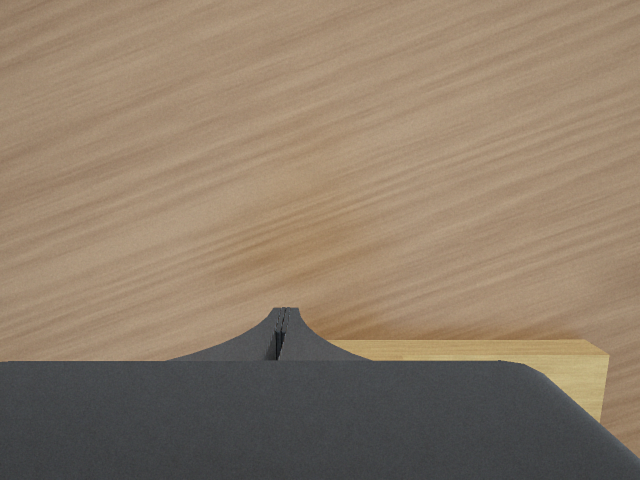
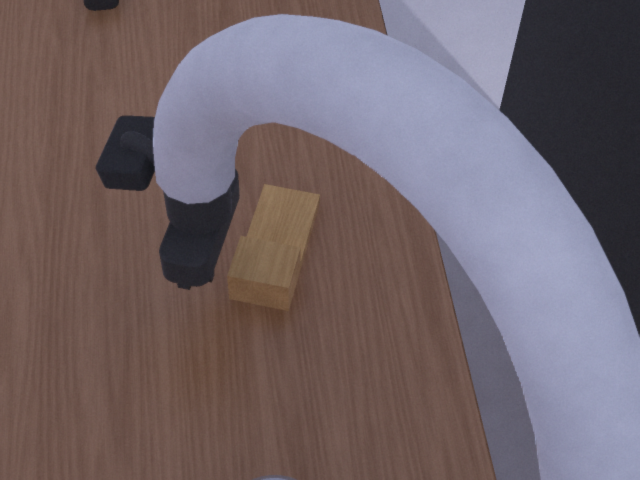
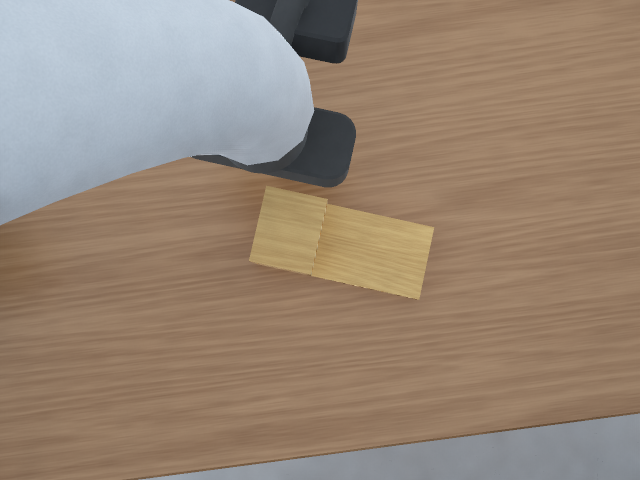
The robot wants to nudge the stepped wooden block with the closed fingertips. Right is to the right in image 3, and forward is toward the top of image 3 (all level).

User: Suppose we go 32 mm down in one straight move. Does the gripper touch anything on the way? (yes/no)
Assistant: yes
